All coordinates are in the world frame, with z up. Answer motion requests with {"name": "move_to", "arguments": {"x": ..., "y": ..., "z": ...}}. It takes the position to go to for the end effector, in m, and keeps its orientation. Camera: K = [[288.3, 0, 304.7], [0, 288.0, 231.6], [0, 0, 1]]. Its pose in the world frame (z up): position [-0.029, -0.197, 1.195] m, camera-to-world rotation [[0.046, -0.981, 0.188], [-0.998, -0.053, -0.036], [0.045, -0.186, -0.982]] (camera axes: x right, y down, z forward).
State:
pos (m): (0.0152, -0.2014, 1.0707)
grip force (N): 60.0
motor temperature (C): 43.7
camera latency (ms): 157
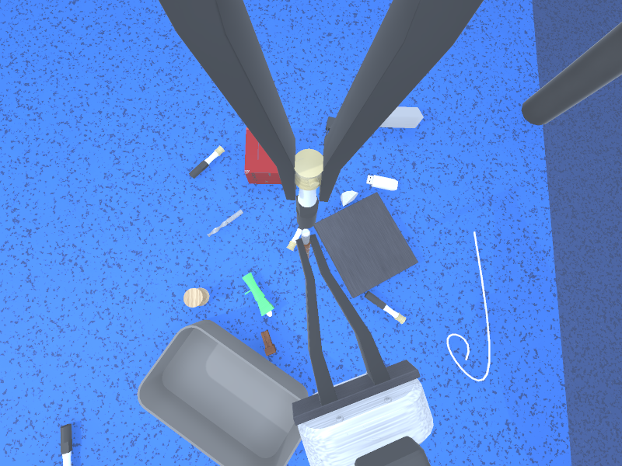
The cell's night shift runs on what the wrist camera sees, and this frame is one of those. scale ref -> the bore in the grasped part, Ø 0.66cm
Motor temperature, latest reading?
43.7 C

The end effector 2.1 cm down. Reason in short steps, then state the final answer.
Now at (0.0152, -0.2014, 1.0707)
Move by (0.0000, 0.0000, -0.0210)
x: 0.0152 + 0.0000 = 0.0152
y: -0.2014 + 0.0000 = -0.2014
z: 1.0707 - 0.0210 = 1.0497
Final answer: {"name": "move_to", "arguments": {"x": 0.0152, "y": -0.2014, "z": 1.0497}}

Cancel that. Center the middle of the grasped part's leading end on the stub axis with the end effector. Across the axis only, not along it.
{"name": "move_to", "arguments": {"x": 0.0152, "y": -0.2014, "z": 1.0707}}
